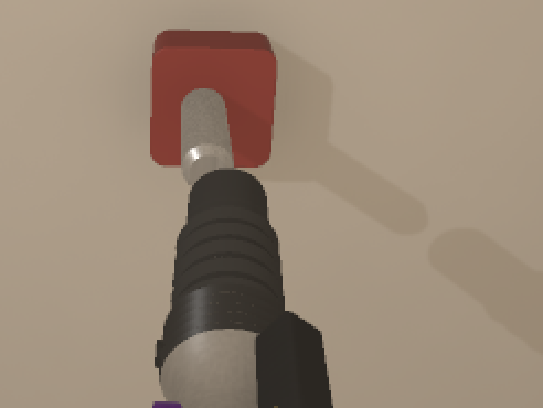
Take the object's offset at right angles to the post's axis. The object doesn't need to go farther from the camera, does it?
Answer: No, it doesn't.

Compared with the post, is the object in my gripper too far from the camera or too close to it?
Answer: It's too far from the camera.

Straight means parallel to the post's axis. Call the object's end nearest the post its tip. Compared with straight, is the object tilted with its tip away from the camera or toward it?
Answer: It's tilted with its tip toward the camera.

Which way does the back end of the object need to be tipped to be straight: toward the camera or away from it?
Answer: The back end needs to be tipped toward the camera.

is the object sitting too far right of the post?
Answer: yes

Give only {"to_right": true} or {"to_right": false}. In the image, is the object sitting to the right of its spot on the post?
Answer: {"to_right": true}

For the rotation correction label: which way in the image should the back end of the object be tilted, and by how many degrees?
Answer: Right, 4°
